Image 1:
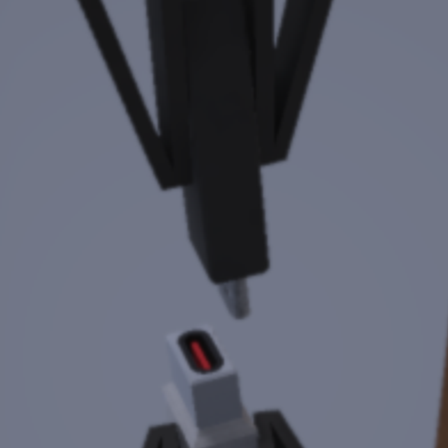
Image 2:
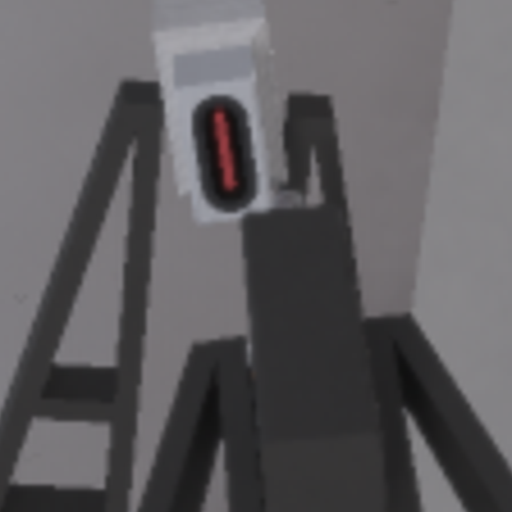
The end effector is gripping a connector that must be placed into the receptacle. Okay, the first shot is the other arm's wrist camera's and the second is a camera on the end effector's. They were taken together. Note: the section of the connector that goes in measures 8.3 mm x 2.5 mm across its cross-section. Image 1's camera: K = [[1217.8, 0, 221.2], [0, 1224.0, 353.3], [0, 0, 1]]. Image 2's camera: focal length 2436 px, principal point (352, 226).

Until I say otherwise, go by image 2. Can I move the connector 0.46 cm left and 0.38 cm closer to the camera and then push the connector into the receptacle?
No. Turn the connector 3° counterclockwise, as seen from its back end. Then make that move, and guide it straight in.
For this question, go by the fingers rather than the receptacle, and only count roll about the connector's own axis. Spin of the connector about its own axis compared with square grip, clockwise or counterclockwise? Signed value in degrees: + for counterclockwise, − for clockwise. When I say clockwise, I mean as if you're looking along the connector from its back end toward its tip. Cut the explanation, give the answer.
-3
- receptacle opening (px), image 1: (200, 351)
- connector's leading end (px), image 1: (234, 303)
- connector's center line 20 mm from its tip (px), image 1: (218, 163)
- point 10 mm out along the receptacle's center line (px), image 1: (191, 289)
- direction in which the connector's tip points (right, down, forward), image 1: [0.10, 0.80, 0.59]
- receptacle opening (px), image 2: (225, 154)
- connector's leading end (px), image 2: (291, 236)
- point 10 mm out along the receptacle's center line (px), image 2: (228, 204)
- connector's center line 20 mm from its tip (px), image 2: (306, 355)
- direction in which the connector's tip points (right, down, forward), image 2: [-0.07, -0.42, 0.91]
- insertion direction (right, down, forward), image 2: [-0.07, -0.42, 0.91]
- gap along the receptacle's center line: 0.89 cm
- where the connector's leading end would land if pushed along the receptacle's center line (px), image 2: (285, 191)
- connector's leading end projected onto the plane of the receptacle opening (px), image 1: (240, 358)
